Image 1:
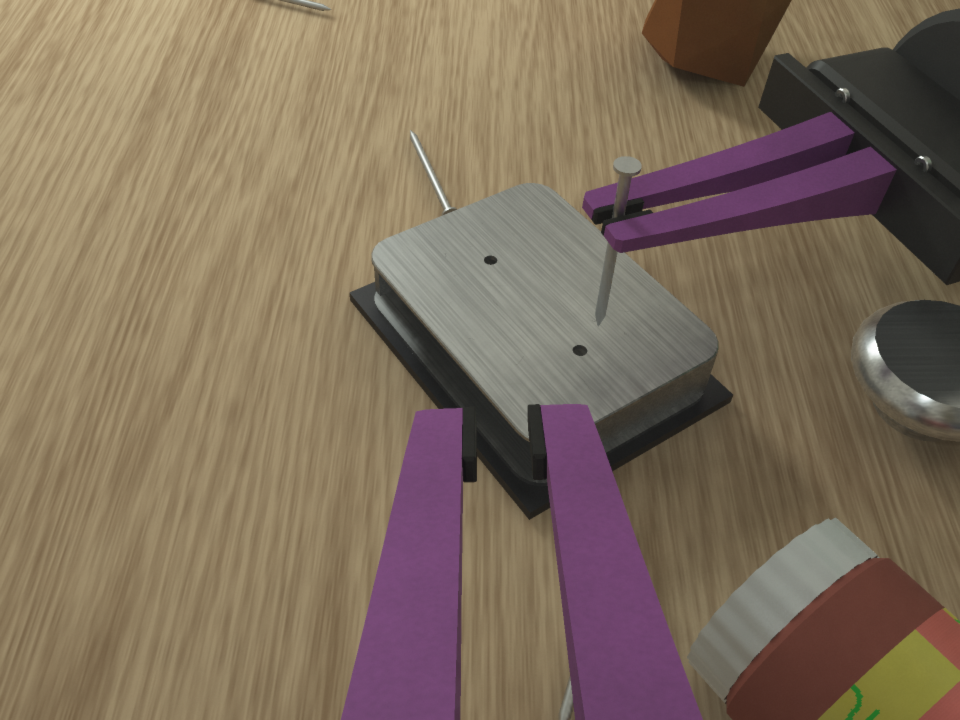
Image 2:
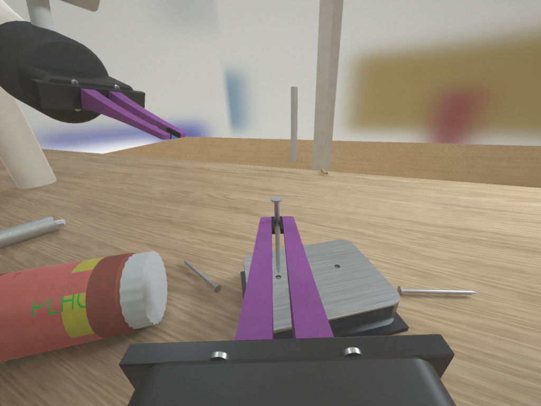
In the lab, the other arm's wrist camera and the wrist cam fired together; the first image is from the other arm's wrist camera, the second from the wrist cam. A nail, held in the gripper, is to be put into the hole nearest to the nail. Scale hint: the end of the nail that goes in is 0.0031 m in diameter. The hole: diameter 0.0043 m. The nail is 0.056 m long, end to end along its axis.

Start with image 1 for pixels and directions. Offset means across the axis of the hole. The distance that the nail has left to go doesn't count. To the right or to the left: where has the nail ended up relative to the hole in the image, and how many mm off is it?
To the right, 3.9 mm
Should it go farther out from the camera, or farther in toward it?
Farther in toward the camera, 3.0 mm.
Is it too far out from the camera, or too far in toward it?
Too far out from the camera, 3.0 mm.
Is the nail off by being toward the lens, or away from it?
Away from the lens, 3.0 mm.
